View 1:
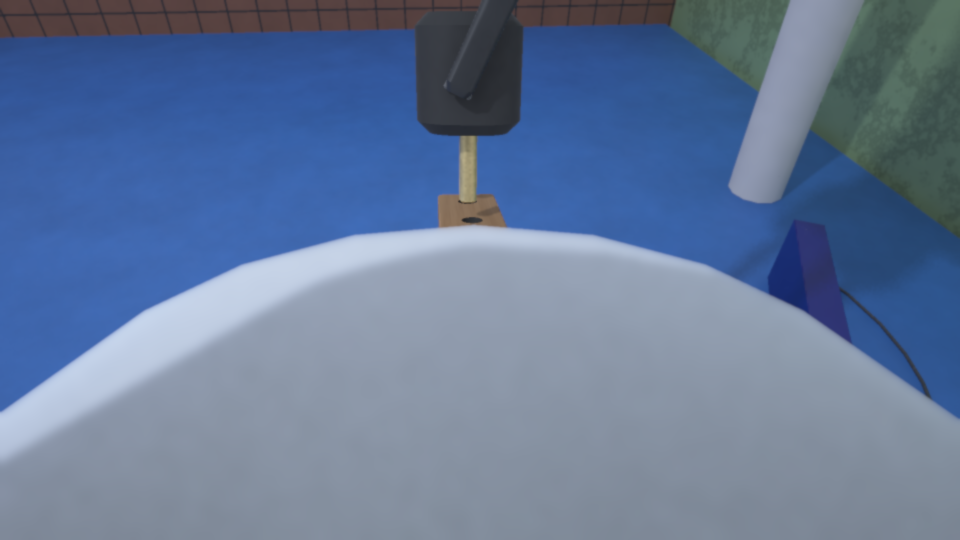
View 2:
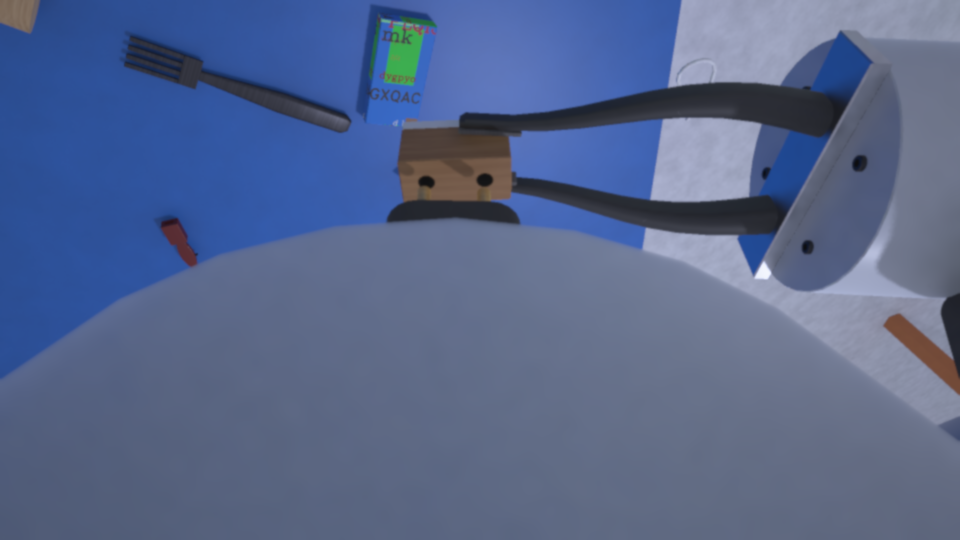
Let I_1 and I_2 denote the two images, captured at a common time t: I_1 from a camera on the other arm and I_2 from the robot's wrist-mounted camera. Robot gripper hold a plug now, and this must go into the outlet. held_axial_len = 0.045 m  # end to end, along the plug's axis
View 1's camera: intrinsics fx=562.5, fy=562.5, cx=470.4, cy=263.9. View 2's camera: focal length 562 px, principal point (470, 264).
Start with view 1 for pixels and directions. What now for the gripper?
Twist the plug 4 degrees counterclockwise, as seen from its tail end. Then guide it straight in.

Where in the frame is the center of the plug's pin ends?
(468, 192)

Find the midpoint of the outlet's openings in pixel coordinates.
(469, 210)

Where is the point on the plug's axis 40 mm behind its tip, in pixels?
(469, 36)

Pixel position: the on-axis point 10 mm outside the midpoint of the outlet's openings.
(469, 174)

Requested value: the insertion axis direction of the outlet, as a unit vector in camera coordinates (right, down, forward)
[0.00, 0.93, 0.36]

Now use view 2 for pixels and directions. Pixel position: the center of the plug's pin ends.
(454, 191)

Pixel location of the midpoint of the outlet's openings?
(455, 181)

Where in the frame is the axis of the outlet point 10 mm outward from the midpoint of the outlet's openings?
(455, 200)

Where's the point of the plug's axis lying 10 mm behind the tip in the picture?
(453, 211)

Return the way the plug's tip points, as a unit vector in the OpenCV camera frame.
[-0.01, -0.70, 0.71]

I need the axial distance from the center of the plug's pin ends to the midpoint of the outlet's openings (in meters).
0.0049 m

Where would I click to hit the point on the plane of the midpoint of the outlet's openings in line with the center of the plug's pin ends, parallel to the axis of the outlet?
(454, 182)

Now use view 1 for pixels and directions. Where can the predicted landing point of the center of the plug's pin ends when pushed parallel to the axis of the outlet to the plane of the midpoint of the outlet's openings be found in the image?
(468, 209)
